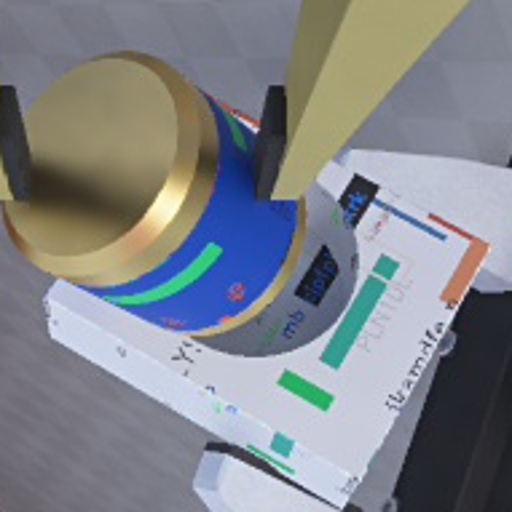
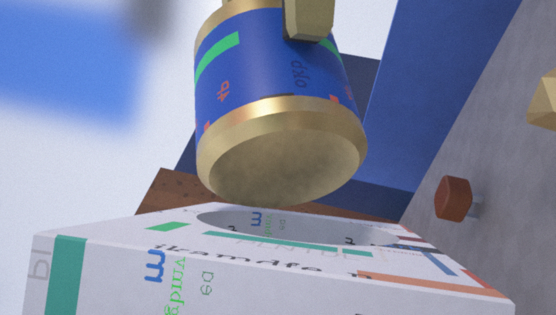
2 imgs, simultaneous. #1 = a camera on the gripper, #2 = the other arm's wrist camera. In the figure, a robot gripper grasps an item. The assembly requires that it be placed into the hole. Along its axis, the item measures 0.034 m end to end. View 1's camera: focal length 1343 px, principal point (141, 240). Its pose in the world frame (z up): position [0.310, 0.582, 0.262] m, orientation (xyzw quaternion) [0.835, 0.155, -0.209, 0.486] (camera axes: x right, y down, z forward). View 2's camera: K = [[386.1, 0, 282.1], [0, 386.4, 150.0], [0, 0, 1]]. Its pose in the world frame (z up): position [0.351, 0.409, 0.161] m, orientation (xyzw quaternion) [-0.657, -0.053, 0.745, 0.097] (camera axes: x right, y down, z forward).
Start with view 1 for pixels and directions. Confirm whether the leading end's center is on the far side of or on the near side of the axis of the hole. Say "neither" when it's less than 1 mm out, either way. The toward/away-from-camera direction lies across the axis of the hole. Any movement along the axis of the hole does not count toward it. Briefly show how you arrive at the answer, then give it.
View 1: leading end at (216, 237), hole at (251, 255)
View 2: leading end at (285, 174), hole at (296, 224)
Let g be the gap along the axis, d the offset away from view 1's camera, and s the offset to the right in view 1
s ≈ -5.6 mm
In view 1 it looks 1.6 mm out along the axis: 0.39 g + 0.92 d + 0.03 s = 1.6
In view 2 it looks 8.7 mm out along the axis: 0.99 g + 0.03 d - 0.12 s = 8.7
Solving: g = 8.2 mm, d = -1.5 mm
=> Near side
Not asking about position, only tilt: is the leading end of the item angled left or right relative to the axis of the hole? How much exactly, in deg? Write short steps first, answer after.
Leading end at (216, 237)
30 mm back along its center line: (102, 165)
If it were straight, that would be at (228, 145)
The difference has a component of 122.1 px left
At about 7.7 px/mm, that's 122.1 / 7.7 = 15.9 mm
Its rear end leans asin(15.9 / 30) = 32° that way, so its leading end points right
=> Right, 32°
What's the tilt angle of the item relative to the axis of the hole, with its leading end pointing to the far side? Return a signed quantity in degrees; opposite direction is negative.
8
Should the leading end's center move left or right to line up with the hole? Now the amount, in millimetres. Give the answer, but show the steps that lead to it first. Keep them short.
Leading end at (216, 237), hole at (251, 255)
Gap along the axis ≈ 8.2 mm
Pushed straight in, it lands at (213, 258)
Its miss has a component of 36.2 px left
Scale that way ≈ 6.5 px/mm
Offset = 36.2 / 6.5 = 5.6 mm
=> Right, 5.6 mm
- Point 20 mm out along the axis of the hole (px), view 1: (261, 200)
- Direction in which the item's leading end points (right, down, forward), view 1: [0.54, 0.31, 0.78]
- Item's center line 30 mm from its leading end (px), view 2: (265, 59)
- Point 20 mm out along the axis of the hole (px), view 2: (309, 107)
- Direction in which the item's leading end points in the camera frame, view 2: [0.14, 0.83, -0.54]
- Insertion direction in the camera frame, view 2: [-0.11, 0.99, -0.06]
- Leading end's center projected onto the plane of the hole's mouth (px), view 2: (280, 219)
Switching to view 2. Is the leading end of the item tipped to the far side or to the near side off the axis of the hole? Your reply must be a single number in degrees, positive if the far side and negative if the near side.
-30
